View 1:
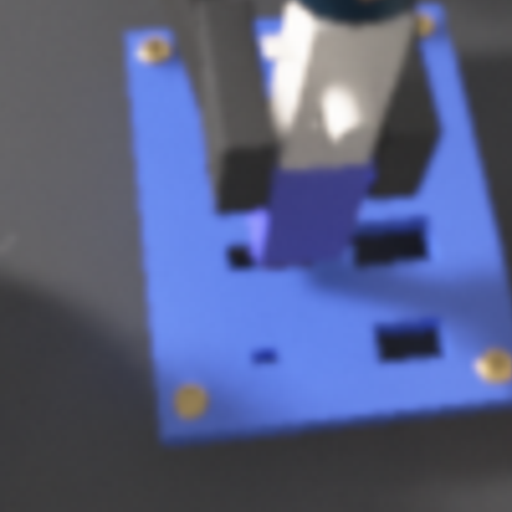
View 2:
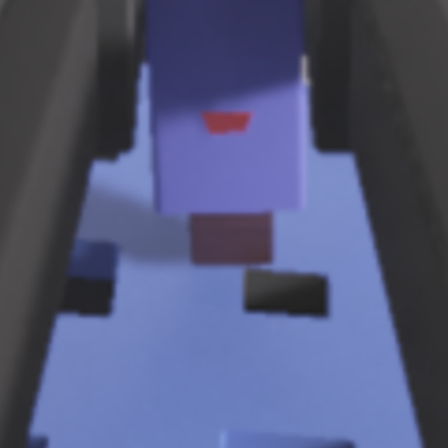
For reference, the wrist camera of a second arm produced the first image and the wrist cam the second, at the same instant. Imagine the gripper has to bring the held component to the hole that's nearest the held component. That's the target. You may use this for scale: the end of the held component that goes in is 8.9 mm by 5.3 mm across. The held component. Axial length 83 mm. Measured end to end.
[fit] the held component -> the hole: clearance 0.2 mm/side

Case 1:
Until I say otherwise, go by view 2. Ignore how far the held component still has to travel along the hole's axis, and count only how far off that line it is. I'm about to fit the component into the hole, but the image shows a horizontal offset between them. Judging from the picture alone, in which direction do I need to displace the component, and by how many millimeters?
Right, 6.1 mm.

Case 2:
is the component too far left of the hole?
yes

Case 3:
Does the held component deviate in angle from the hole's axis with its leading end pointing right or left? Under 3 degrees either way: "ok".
right

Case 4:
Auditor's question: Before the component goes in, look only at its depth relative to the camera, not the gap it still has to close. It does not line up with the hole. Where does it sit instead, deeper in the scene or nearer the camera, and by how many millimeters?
Deeper in the scene, 2.0 mm

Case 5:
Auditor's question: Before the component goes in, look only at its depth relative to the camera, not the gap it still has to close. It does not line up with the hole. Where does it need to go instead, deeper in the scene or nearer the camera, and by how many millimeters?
Nearer the camera, 2.0 mm

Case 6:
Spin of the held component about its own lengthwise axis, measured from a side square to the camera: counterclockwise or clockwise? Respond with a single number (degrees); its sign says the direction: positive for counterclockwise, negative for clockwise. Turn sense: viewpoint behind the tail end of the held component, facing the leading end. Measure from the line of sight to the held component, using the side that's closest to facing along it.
-1
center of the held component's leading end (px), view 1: [286, 257]
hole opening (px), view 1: [251, 256]
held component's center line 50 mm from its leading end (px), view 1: [329, 94]
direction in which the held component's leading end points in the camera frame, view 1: [-0.10, 0.48, 0.87]
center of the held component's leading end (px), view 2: [232, 246]
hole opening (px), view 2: [286, 293]
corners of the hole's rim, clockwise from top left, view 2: [243, 267], [329, 274], [331, 319], [242, 312]
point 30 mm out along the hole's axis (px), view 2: [310, 54]
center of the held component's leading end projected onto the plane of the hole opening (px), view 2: [230, 269]
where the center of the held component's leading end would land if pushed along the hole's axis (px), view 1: [285, 264]
